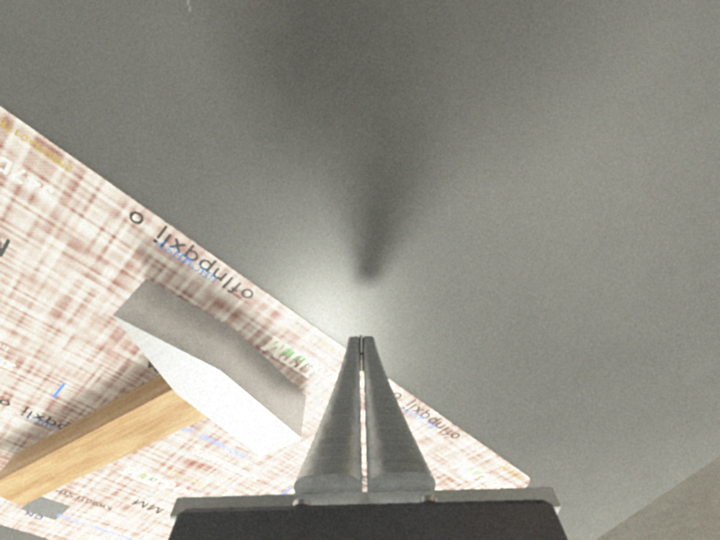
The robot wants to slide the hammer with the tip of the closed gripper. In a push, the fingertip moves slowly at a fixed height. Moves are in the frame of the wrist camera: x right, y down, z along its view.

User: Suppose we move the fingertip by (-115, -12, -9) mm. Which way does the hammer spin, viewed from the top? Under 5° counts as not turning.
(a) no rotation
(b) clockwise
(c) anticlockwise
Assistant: c
